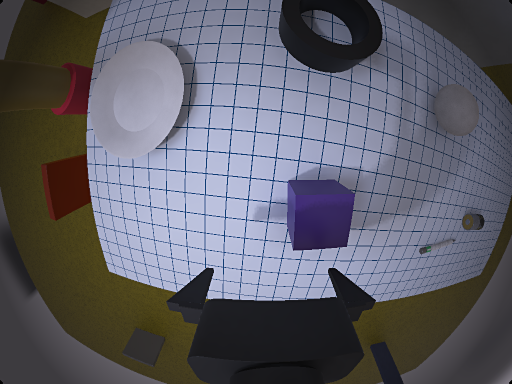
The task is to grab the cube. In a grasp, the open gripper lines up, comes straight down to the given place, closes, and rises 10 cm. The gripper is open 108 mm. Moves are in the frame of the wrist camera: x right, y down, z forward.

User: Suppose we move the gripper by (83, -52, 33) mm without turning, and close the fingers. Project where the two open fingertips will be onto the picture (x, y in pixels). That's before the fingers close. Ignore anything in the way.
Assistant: (296, 212) and (382, 210)

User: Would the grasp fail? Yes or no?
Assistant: Yes
